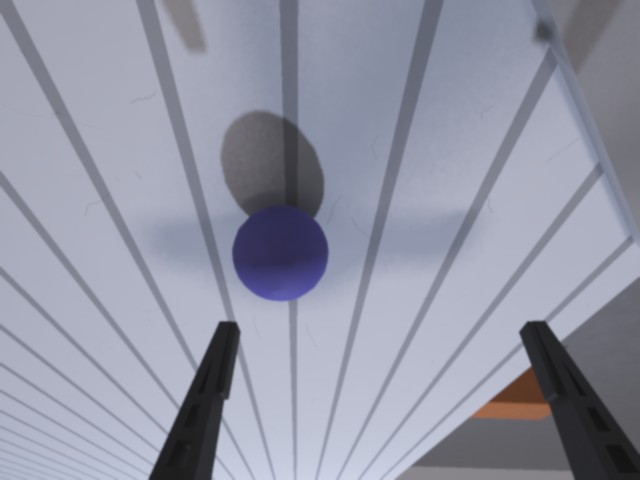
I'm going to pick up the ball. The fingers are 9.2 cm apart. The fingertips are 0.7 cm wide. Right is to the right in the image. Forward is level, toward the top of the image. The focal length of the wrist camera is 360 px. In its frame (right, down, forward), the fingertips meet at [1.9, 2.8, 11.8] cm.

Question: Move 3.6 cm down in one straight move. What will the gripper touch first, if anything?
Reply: The ball
